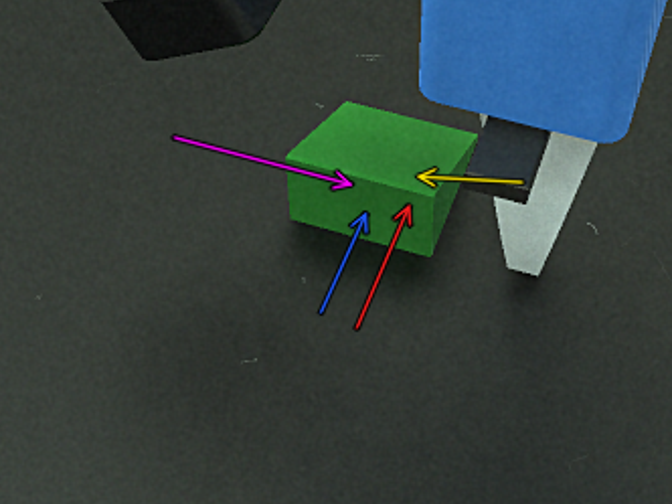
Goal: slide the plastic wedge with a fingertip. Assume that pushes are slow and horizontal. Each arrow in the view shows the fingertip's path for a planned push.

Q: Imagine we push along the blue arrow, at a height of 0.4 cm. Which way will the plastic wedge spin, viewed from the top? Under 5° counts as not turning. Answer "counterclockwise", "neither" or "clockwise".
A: neither
